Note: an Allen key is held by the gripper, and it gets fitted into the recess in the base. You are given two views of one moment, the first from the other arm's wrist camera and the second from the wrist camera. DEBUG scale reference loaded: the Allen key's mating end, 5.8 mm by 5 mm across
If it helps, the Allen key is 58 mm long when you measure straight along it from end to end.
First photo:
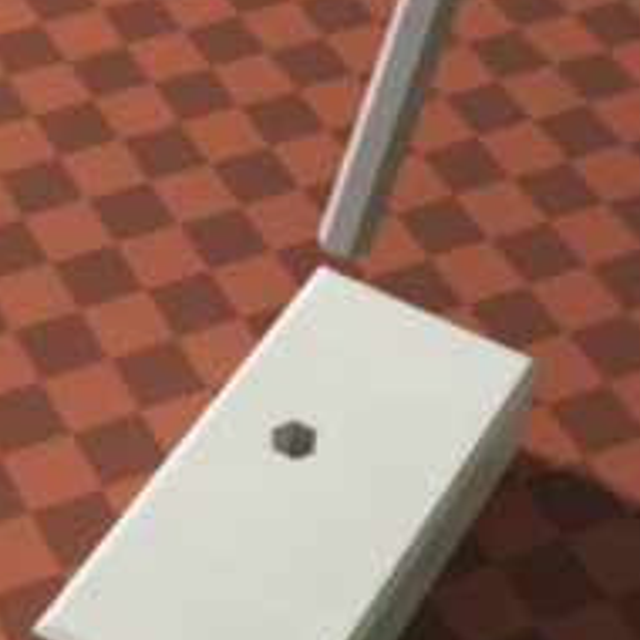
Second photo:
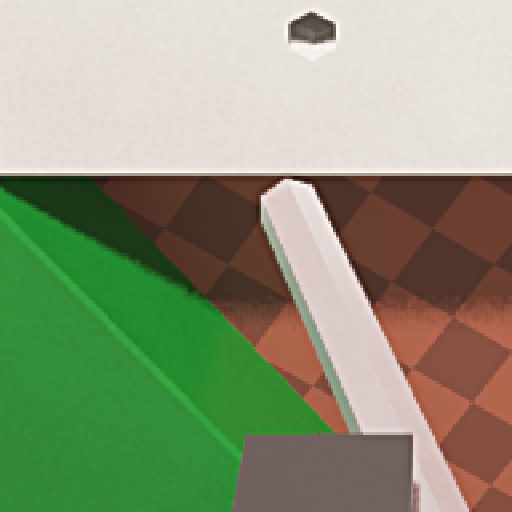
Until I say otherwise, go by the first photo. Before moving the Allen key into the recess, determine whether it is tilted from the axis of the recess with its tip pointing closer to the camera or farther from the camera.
Closer
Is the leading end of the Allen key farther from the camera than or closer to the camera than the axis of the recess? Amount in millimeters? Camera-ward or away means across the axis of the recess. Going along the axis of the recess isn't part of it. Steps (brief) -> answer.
The first photo: tip at (342, 249), recess at (295, 439)
The second photo: tip at (286, 202), recess at (311, 35)
Let g be the gap along the axis, d the offset away from the first photo's camera, and s the offset to the right in the first photo
s ≈ 1.6 mm
In the first photo it looks 20.2 mm out along the axis: 0.65 g + 0.76 d = 20.2
In the second photo it looks 16.0 mm out along the axis: 0.47 g - 0.47 d + 0.75 s = 16.0
Solving: g = 31.3 mm, d = -0.2 mm
Final answer: Closer, 0.2 mm
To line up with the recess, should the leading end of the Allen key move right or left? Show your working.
Tip at (342, 249), recess at (295, 439)
Gap along the axis ≈ 31.3 mm
Pushed straight in, it lands at (308, 443)
Its miss has a component of 13.9 px right
Scale that way ≈ 8.61 px/mm
Offset = 13.9 / 8.61 = 1.6 mm
Final answer: Left
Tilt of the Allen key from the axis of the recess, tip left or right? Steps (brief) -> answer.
Tip at (342, 249)
20 mm back along its center line: (405, 69)
If it were straight, that would be at (369, 96)
The difference has a component of 32.1 px right
At about 10.46 px/mm, that's 32.1 / 10.46 = 3.1 mm
Its rear end leans asin(3.1 / 20) = 9° that way, so its tip points left
Final answer: Left
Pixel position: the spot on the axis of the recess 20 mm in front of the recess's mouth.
(314, 320)
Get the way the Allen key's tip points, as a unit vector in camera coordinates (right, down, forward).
[-0.24, 0.80, 0.55]
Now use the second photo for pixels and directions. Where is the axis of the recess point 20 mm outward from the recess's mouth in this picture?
(294, 126)
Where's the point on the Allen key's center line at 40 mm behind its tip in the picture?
(421, 502)
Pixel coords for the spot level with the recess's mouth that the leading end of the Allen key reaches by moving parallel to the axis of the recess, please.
(315, 48)
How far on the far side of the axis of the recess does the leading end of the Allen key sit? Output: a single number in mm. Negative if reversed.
1.5
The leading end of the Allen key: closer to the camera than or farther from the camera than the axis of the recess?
Farther
